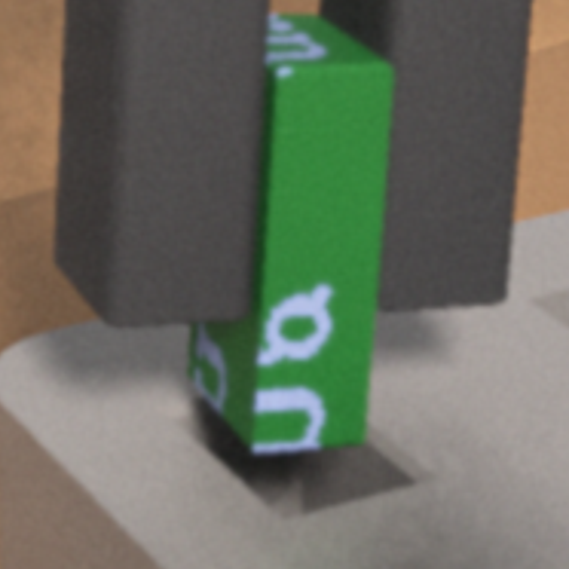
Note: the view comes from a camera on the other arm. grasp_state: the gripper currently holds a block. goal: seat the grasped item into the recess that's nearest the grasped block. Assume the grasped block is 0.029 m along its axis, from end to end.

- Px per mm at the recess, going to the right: 13.6
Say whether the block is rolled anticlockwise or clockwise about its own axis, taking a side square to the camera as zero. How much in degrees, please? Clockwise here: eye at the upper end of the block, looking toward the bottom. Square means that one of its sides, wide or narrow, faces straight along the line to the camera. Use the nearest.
22° anticlockwise
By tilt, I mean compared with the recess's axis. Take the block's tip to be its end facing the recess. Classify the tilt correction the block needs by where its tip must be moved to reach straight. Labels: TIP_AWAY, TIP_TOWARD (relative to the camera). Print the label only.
TIP_AWAY
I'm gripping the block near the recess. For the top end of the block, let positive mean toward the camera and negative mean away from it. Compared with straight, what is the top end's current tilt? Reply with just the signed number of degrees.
-6
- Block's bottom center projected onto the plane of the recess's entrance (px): (273, 444)
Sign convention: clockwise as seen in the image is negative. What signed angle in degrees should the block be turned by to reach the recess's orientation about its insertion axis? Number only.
9
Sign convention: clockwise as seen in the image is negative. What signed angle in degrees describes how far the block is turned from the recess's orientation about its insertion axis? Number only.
-9
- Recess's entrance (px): (294, 442)
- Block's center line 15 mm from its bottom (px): (286, 219)
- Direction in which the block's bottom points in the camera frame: [-0.03, 0.97, 0.25]
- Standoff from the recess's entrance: 2.7 mm
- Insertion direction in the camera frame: [0.04, 0.94, 0.34]
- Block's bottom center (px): (273, 412)
